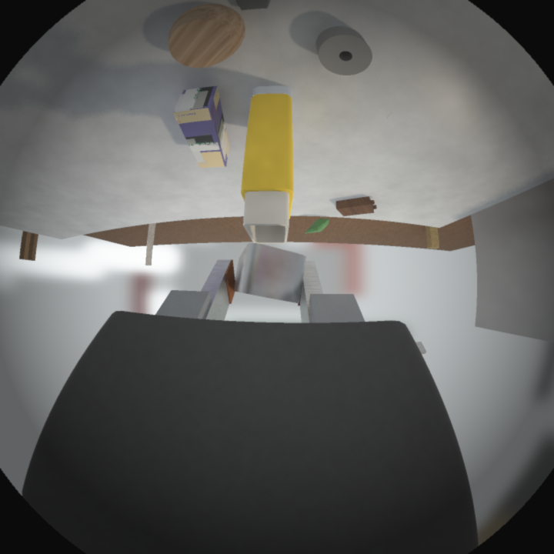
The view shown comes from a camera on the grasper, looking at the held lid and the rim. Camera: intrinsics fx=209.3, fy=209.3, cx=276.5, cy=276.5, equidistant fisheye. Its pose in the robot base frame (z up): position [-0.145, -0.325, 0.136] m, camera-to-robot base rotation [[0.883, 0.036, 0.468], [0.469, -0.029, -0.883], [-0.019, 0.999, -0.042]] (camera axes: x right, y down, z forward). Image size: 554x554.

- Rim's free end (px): (268, 235)
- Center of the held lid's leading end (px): (267, 257)
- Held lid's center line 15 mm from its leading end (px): (262, 284)
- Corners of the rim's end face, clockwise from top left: (242, 223), (289, 224), (286, 243), (253, 243)
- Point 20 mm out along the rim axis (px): (267, 268)
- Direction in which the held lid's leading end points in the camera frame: [0.18, -0.98, 0.11]
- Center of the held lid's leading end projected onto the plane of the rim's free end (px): (268, 232)

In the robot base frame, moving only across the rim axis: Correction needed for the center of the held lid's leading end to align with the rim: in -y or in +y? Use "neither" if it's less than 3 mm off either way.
-y

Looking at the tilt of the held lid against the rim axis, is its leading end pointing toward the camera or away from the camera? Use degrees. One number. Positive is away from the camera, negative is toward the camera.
3

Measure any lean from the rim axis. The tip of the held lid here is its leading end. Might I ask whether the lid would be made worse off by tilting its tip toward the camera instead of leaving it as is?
No

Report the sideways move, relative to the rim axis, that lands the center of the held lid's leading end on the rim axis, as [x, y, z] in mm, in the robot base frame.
[2.8, -6.0, 0.0]

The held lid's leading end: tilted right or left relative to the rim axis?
Right

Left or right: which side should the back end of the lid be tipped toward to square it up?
Right

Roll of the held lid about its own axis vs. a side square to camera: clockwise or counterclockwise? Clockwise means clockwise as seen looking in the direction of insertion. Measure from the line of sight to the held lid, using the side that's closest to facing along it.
Clockwise

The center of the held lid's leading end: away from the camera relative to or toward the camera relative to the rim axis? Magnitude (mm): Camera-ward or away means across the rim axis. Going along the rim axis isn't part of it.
Can't tell exactly from this view: probably between 10 mm toward and 1 mm away. A closer look or another angle would help.

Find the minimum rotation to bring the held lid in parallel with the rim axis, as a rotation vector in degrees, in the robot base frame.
[-1, 10, 0]

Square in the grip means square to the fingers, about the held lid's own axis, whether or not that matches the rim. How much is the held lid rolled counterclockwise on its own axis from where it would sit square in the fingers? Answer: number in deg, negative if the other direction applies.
-16

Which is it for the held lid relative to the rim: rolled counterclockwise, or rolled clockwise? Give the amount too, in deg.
16 degrees clockwise

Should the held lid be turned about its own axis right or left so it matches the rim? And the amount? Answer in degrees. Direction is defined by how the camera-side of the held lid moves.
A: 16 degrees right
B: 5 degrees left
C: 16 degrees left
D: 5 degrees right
C

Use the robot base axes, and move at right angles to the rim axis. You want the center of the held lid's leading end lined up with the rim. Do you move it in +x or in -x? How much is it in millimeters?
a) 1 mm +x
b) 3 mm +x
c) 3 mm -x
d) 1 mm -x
b
